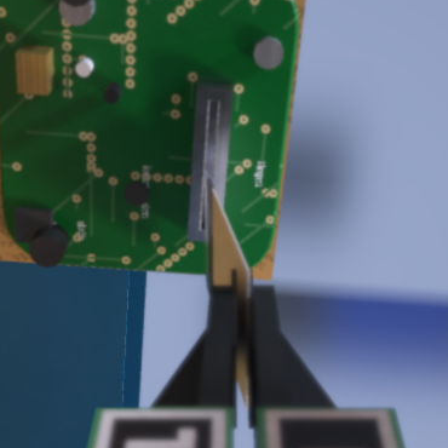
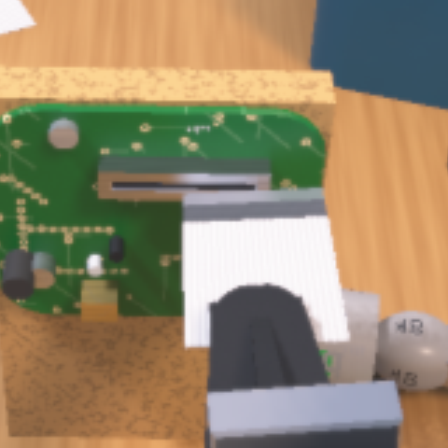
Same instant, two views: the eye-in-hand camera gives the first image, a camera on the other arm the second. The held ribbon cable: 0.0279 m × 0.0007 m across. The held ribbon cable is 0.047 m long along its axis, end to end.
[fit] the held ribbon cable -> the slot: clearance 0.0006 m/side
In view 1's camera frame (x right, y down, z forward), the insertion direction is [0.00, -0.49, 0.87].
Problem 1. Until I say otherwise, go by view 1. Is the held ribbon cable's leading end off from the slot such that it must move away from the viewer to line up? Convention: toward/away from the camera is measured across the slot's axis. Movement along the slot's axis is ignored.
no
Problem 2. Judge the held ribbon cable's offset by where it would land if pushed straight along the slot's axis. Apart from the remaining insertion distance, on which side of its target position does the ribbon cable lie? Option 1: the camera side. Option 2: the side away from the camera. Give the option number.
2
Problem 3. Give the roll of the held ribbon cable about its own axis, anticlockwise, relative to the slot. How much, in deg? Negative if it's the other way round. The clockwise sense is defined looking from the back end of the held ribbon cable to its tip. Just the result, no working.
4.8
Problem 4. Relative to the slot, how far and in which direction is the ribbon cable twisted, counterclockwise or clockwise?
It's twisted 4.8° counterclockwise.
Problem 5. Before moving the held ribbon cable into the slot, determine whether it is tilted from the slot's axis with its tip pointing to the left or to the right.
left
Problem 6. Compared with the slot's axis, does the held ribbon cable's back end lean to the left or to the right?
right
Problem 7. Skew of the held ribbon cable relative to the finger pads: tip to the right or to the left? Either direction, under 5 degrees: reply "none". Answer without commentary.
left
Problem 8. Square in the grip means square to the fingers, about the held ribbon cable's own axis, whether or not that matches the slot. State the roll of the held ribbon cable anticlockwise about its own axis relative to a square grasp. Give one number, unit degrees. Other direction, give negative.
0.0
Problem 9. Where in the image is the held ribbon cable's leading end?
(206, 230)
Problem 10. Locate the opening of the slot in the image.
(209, 168)
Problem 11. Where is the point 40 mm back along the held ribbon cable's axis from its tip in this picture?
(240, 323)
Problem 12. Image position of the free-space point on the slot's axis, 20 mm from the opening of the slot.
(206, 205)
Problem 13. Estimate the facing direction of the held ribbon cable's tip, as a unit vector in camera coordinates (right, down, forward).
[-0.18, -0.49, 0.85]
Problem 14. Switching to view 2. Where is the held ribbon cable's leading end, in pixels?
(252, 192)
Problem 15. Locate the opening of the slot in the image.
(183, 187)
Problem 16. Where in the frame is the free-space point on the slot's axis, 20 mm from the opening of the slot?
(185, 259)
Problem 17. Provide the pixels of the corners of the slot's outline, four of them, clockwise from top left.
(112, 182), (255, 185), (255, 191), (112, 189)
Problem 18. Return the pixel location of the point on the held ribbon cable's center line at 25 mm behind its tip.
(259, 267)
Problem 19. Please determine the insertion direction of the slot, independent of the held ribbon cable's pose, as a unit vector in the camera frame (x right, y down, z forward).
[0.02, -0.64, 0.77]
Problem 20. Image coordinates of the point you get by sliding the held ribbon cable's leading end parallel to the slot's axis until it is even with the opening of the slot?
(252, 186)
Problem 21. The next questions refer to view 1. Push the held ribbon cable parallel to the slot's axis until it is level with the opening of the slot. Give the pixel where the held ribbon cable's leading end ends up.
(206, 227)
